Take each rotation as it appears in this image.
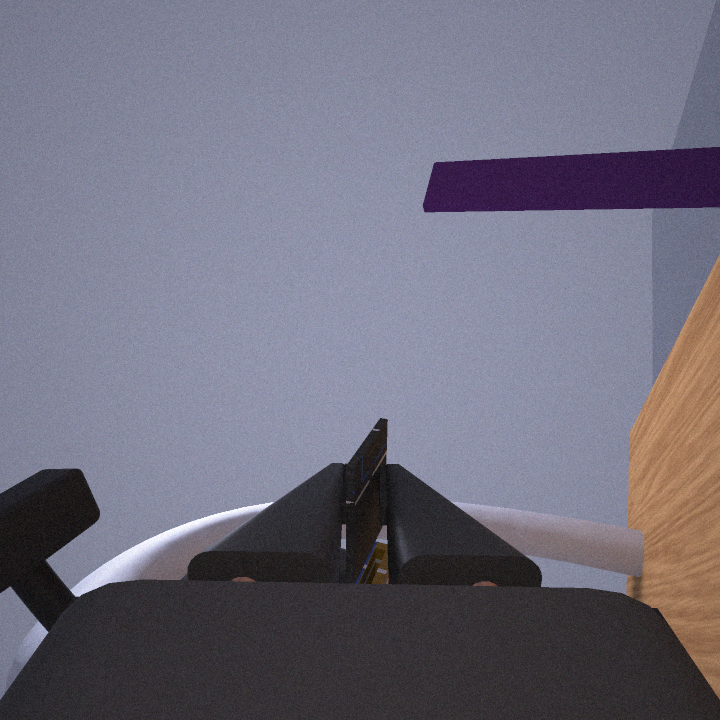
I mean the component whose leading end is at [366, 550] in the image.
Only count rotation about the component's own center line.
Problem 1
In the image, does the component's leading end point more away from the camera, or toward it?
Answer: Away
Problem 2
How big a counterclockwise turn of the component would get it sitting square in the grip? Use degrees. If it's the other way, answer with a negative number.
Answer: 19
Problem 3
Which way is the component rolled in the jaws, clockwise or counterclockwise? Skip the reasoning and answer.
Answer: Clockwise
